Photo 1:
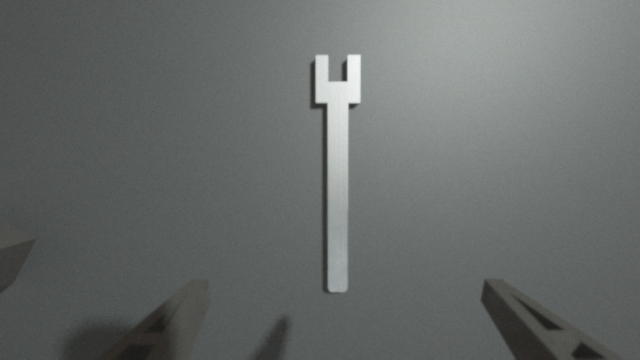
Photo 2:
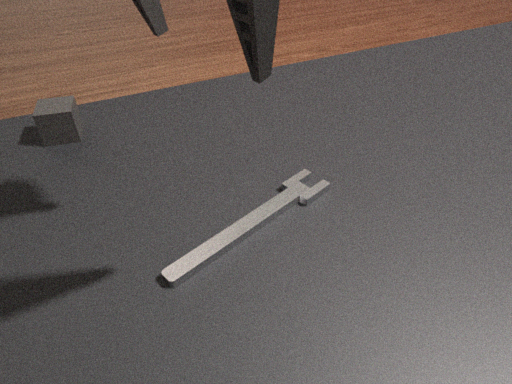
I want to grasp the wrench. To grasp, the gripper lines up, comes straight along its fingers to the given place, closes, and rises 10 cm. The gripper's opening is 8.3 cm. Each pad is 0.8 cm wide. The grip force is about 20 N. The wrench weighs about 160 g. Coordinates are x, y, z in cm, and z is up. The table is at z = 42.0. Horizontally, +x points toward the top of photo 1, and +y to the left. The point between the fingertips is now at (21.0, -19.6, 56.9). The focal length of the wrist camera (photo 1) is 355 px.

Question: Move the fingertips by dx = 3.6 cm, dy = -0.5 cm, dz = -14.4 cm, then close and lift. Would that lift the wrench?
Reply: Yes

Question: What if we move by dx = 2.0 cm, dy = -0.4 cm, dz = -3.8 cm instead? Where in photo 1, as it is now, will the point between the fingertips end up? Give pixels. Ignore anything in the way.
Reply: (347, 206)

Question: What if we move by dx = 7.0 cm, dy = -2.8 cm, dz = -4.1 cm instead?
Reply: (408, 83)

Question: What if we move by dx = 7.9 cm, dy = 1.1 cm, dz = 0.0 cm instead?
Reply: (311, 24)

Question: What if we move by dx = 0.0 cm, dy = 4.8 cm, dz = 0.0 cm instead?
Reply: (188, 291)

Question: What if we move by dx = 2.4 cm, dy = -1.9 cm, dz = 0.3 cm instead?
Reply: (414, 214)

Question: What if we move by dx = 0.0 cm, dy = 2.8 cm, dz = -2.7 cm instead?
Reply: (265, 263)
